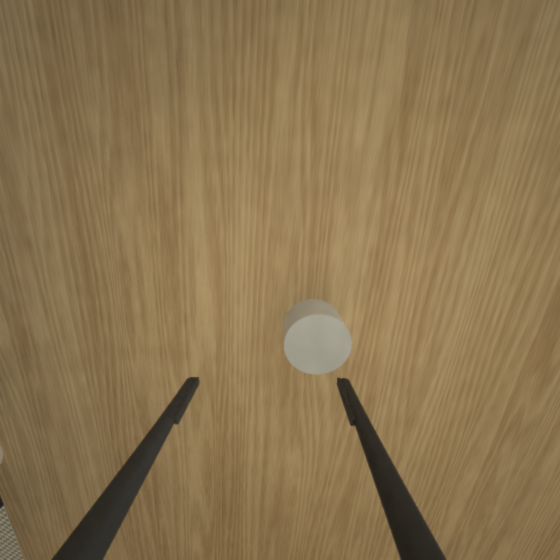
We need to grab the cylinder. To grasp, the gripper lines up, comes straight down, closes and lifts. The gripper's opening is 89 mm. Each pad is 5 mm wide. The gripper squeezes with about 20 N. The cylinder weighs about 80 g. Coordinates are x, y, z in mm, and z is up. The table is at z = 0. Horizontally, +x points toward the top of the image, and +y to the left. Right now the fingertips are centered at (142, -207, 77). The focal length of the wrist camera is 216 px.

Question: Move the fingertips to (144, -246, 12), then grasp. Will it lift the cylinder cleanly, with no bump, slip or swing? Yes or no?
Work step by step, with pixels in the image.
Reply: Open fingertips: (266, 329) and (362, 329)
Their height above the table: 12 mm
Way in: clear.
The fingers overlap it by 24 mm from their tips.
Width at the pads: 55 mm
Once gripped, the pads press on it head-on.
Weight: about 80 g
Center of mass: (314, 334), 2 mm horizontally from the middle of where it's gripped
The pads can hold that.
Answer: Yes
